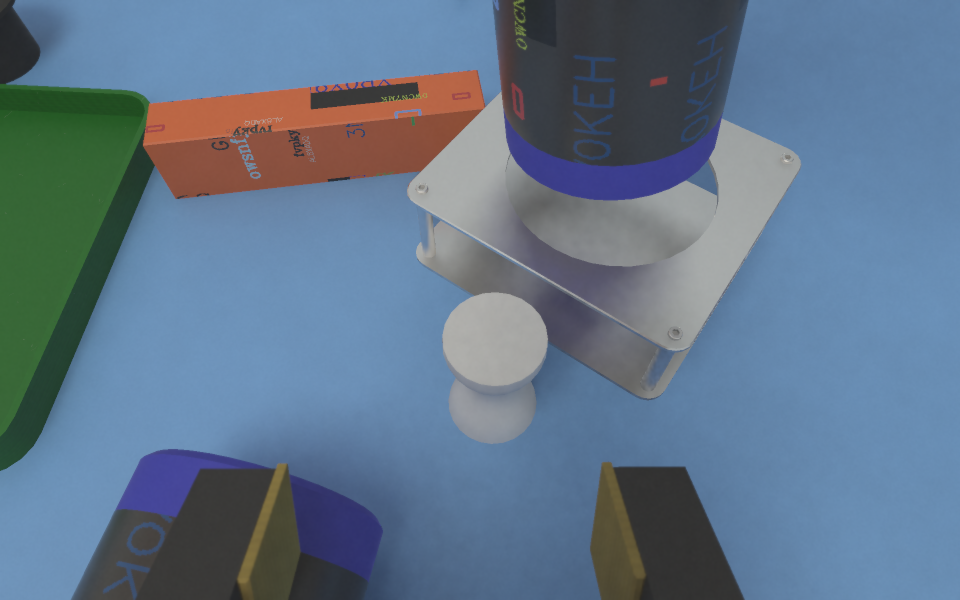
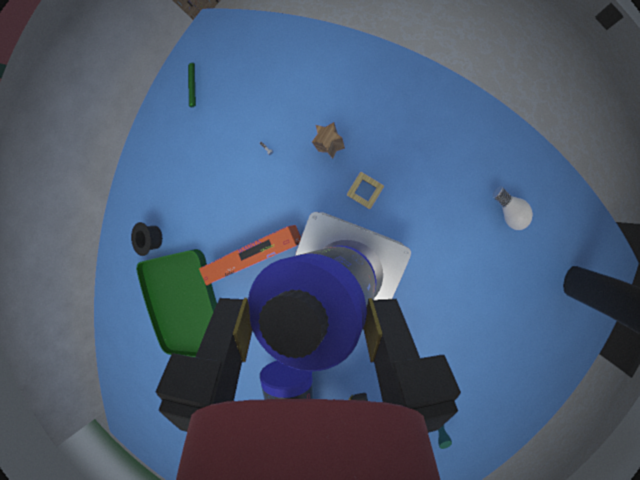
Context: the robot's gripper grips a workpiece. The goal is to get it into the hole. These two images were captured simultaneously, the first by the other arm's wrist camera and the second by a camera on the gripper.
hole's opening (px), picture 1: (611, 178)
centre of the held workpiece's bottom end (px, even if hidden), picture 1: (609, 131)
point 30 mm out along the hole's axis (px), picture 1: (628, 108)
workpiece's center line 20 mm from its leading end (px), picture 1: (612, 74)
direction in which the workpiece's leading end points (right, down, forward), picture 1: [0.11, 0.59, 0.80]
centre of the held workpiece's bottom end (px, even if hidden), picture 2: (340, 281)
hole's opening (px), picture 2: (346, 276)
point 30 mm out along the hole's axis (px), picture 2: (344, 285)
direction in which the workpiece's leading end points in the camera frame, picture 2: [0.29, -0.04, 0.96]
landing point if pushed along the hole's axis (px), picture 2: (342, 275)
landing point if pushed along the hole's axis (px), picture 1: (599, 174)
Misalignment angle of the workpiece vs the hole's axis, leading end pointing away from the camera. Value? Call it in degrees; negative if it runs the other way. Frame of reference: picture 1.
-4
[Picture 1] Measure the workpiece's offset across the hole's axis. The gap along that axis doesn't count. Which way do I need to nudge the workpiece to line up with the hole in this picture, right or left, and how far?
Right, 4.1 mm
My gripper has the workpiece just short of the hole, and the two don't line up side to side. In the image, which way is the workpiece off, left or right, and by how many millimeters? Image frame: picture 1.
Left, 4.1 mm
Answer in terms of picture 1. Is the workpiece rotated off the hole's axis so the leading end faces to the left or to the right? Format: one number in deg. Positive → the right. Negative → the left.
8
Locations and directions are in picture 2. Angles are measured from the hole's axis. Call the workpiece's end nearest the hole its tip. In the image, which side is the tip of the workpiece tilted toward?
Right
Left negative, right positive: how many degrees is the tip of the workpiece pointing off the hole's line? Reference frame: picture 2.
7°
